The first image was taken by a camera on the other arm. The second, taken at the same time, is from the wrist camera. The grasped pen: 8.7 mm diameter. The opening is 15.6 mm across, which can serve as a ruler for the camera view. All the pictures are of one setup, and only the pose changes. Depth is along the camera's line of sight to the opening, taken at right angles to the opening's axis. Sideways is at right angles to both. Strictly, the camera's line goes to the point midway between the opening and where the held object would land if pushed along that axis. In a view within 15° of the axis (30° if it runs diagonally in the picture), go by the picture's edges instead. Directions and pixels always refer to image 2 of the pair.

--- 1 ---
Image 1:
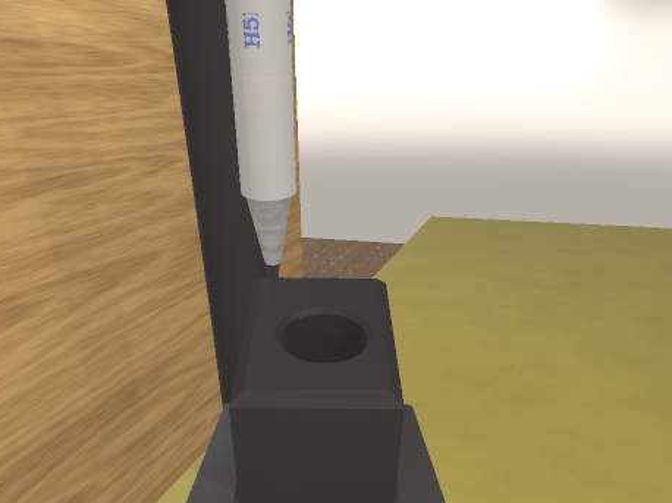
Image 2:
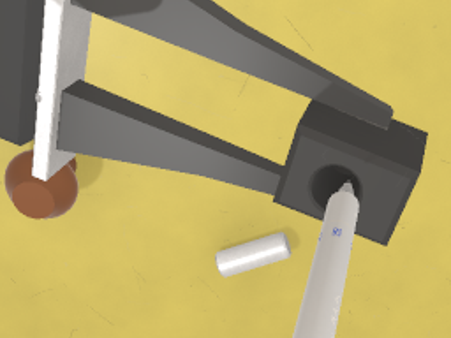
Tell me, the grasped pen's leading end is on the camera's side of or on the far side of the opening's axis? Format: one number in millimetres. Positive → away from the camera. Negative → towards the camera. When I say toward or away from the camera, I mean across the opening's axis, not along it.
-8.7
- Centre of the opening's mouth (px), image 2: (335, 190)

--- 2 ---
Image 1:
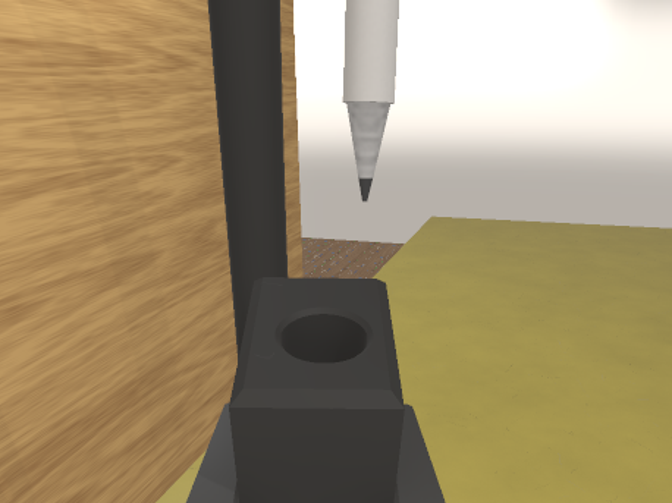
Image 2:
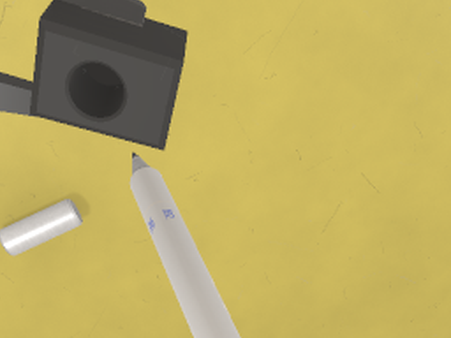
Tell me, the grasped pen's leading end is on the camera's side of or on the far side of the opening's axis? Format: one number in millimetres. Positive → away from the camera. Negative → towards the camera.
5.3
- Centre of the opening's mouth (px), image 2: (96, 92)

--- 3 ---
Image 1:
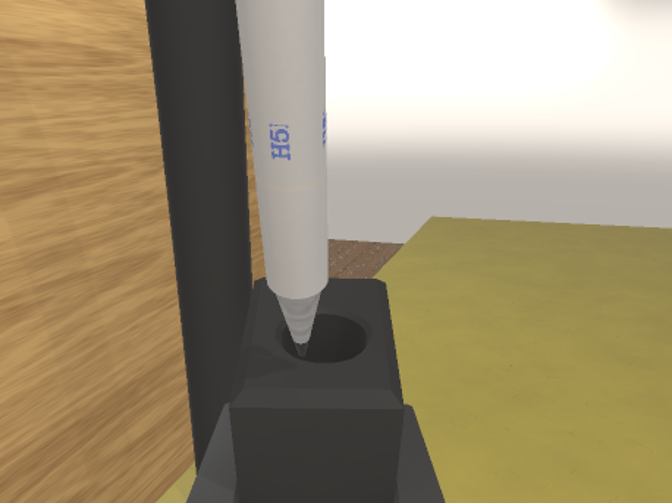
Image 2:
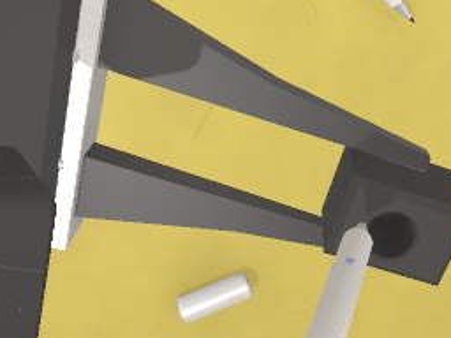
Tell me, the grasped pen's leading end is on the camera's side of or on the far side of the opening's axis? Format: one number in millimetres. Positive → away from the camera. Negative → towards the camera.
-8.3
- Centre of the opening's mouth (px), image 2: (390, 237)

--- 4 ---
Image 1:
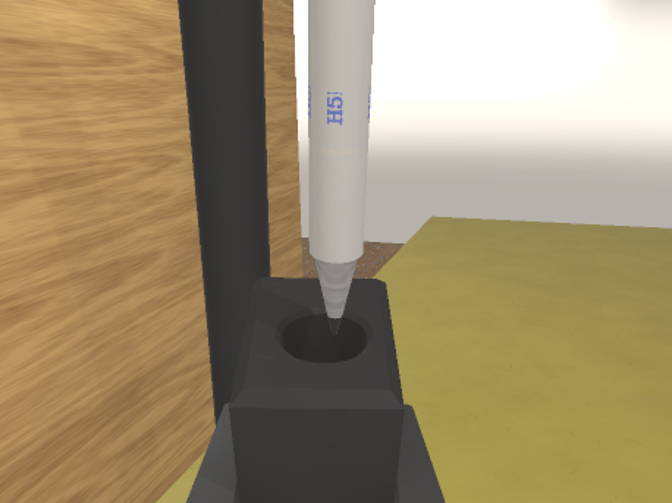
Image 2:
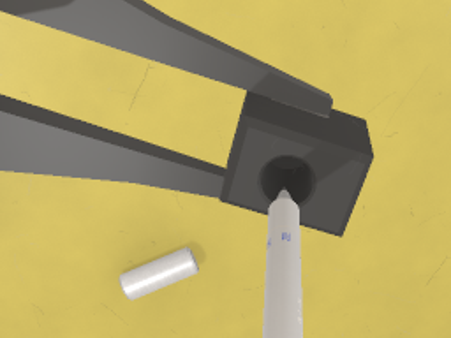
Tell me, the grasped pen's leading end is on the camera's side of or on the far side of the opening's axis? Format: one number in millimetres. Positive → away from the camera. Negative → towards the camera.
1.7
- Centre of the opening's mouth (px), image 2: (287, 183)
